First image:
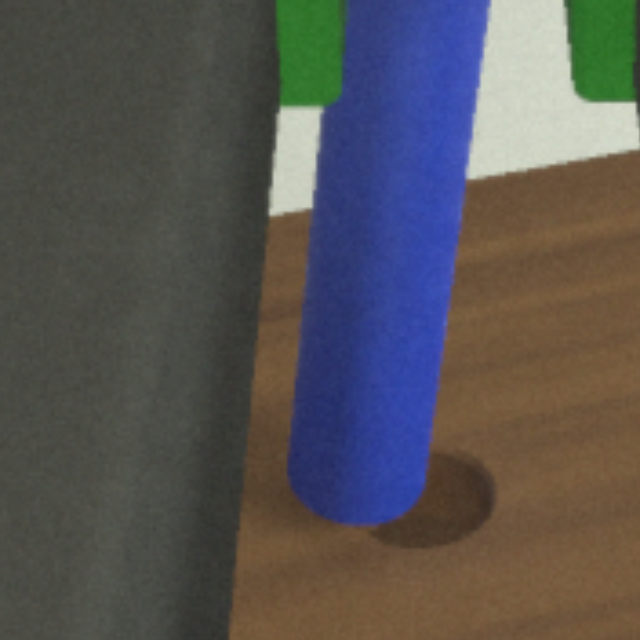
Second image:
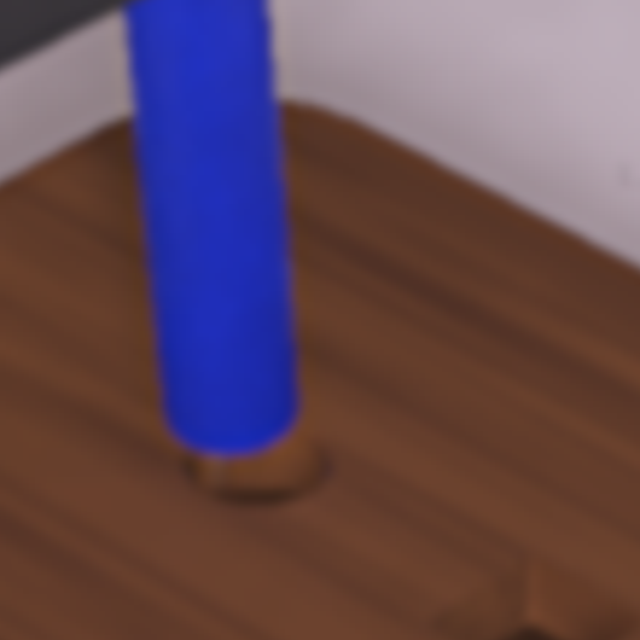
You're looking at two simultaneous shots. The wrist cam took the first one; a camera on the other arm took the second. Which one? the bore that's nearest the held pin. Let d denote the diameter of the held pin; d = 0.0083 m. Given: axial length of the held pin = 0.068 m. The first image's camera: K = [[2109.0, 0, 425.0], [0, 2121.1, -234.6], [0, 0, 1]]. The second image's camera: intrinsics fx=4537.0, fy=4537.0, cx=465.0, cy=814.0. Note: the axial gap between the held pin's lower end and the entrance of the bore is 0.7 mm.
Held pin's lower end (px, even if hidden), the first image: (354, 482)
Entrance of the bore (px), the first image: (419, 493)
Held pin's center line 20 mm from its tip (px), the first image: (385, 218)
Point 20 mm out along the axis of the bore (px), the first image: (412, 205)
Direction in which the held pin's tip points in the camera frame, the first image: [-0.10, 0.88, 0.46]
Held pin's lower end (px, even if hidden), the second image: (232, 417)
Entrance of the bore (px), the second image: (259, 460)
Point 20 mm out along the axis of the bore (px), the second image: (252, 181)
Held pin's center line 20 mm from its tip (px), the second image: (211, 173)
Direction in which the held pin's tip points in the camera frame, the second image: [0.02, 0.64, 0.77]
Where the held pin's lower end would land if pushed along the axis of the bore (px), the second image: (233, 426)
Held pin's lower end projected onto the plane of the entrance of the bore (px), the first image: (355, 491)

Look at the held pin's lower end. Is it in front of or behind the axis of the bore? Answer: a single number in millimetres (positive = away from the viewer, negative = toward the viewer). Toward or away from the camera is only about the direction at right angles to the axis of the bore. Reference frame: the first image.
+0.5

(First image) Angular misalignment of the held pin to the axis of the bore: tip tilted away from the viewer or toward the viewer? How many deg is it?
7 degrees away

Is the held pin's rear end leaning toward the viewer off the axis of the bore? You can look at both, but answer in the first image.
Yes

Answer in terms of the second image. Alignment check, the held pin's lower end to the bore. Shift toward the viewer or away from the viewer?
Toward

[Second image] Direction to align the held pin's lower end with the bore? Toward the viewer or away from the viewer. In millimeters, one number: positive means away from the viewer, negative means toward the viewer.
-3.6

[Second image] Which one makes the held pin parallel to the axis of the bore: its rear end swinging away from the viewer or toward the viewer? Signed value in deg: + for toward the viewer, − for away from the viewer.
-9

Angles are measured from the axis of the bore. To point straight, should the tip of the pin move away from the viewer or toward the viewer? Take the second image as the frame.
toward
